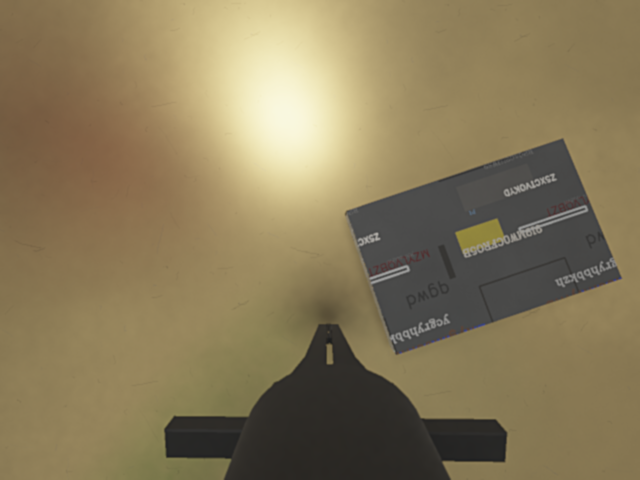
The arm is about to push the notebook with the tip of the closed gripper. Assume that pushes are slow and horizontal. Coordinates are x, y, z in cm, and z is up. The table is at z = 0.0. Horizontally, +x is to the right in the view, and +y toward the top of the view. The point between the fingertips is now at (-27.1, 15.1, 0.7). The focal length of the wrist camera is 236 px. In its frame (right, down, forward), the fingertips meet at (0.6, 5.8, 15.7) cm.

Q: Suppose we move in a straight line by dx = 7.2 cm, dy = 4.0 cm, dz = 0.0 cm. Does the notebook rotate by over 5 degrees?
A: No.
